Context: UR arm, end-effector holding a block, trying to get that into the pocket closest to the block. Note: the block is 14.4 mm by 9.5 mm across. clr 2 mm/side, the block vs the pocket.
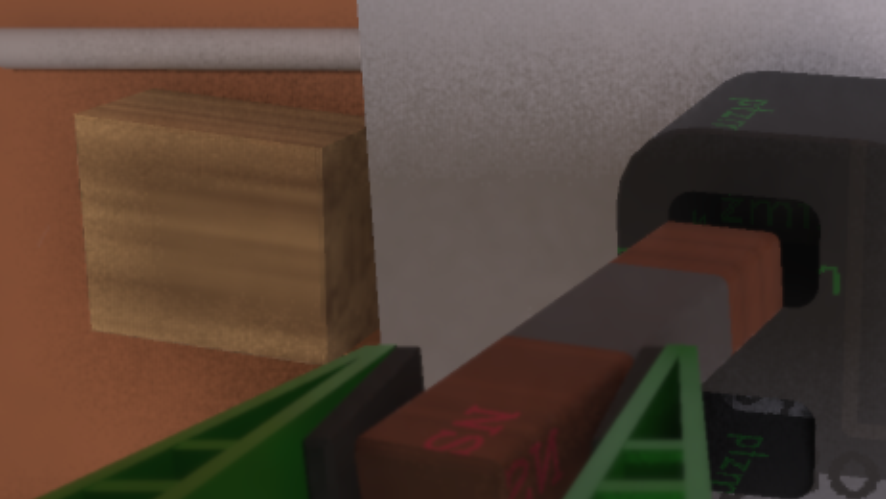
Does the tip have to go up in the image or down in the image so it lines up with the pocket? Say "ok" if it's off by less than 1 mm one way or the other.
Down
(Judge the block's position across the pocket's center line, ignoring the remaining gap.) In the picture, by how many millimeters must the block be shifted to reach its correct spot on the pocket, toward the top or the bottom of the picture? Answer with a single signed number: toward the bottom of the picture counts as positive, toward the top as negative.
+1.3 mm
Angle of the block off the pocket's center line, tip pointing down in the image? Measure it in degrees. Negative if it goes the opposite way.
-3
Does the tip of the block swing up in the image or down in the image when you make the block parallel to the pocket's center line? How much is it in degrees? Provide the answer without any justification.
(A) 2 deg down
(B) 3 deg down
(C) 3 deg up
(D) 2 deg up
B
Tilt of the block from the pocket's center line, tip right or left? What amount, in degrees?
Right, 11 deg
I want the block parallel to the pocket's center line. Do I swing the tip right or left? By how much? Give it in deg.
Left, 11 deg
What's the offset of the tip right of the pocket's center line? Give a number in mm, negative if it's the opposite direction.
0.3
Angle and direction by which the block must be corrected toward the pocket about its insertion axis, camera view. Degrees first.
3° clockwise
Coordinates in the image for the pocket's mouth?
[743, 250]
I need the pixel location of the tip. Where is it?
[725, 264]
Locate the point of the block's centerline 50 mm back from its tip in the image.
[461, 477]
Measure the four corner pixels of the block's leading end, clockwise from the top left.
[672, 225], [775, 237], [779, 302], [677, 290]
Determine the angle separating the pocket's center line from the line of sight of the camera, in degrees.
23 deg
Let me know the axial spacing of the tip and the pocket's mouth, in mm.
9.1 mm
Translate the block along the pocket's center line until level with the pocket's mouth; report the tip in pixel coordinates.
[745, 239]
